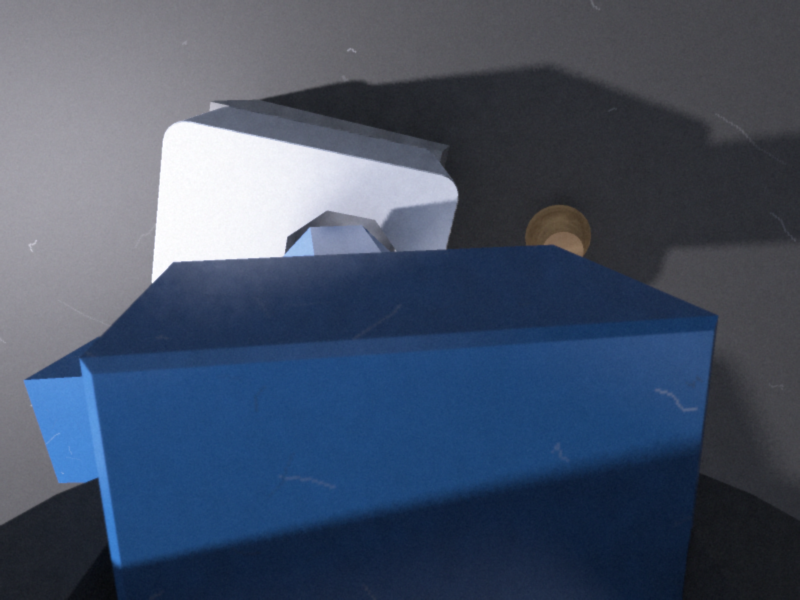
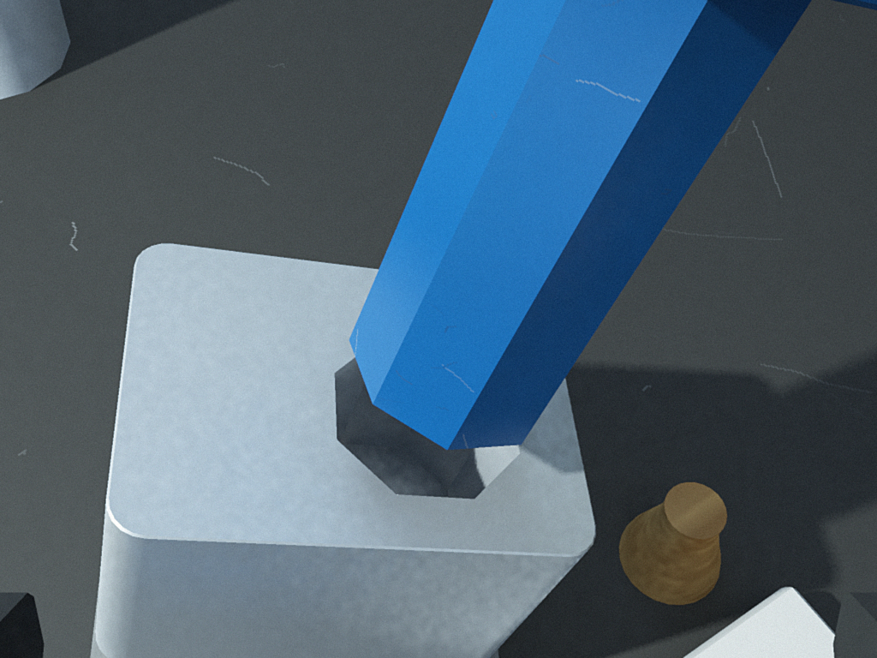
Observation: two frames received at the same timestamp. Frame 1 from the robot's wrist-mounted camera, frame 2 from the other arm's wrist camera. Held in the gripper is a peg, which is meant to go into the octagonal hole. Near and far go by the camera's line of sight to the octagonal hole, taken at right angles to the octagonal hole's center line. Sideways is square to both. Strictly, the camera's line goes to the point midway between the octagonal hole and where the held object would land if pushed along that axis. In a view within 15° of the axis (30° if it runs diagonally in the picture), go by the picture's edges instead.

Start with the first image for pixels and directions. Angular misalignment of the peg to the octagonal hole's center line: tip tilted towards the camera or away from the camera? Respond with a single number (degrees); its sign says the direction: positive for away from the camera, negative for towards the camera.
7

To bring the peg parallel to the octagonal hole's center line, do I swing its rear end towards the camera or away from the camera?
away

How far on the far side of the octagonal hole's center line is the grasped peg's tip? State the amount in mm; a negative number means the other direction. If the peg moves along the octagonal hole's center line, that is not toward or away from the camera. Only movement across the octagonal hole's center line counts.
0

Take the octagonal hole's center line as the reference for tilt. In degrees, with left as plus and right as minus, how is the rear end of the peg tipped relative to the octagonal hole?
-5°

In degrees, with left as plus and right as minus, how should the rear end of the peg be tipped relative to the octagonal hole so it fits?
+5°
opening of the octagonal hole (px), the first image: [340, 270]
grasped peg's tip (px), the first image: [338, 286]
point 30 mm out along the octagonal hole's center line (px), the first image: [336, 306]
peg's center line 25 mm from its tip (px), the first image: [345, 310]
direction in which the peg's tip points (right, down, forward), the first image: [-0.17, -0.25, 0.95]
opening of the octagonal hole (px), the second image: [427, 413]
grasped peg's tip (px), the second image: [450, 369]
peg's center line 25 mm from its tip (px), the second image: [505, 266]
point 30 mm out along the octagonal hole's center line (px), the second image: [477, 315]
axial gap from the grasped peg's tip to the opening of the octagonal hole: 15 mm
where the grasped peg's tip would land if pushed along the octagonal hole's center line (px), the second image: [427, 413]
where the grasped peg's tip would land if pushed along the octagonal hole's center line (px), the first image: [340, 270]

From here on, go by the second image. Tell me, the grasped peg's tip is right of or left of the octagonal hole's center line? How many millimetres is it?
0 mm
